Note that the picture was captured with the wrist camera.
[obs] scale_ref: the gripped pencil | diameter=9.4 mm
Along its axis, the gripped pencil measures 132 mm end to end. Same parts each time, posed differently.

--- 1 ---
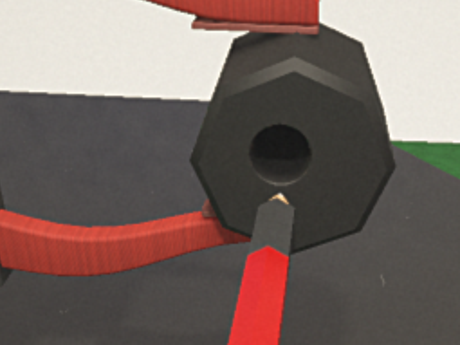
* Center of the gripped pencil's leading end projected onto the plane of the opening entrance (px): x=280, y=195
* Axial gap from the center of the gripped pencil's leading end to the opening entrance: 0.02 cm

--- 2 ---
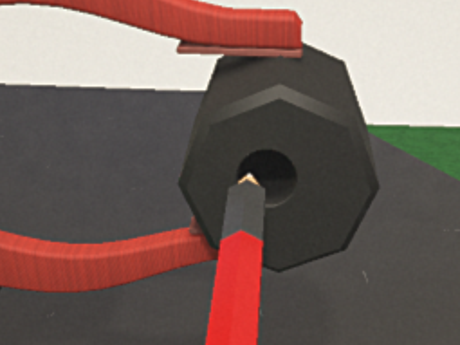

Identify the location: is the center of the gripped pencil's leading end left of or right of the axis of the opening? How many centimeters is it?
Left, 0.42 cm
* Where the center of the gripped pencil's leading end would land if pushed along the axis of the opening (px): x=249, y=175
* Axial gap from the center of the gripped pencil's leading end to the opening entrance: 0.05 cm
